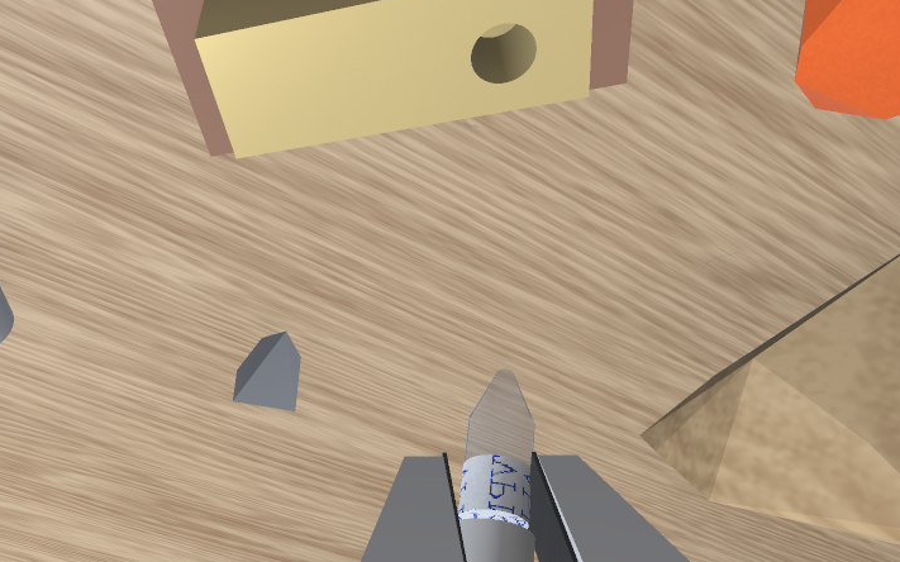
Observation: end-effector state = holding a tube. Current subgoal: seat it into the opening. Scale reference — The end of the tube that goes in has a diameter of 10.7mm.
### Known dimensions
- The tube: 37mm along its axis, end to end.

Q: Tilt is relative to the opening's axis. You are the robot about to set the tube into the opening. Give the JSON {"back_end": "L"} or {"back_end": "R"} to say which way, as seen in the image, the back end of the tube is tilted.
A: {"back_end": "L"}
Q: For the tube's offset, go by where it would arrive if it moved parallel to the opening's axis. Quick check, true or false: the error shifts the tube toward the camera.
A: False
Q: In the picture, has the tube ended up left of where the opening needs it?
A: Yes
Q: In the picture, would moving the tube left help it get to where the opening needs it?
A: No
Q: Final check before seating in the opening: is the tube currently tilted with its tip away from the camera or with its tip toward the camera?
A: It is tilted with its tip 6° toward the camera.
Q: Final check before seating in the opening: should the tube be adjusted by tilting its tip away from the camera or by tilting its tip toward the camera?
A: It should be adjusted by tilting its tip 6° away from the camera.
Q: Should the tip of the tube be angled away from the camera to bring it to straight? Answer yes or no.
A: yes
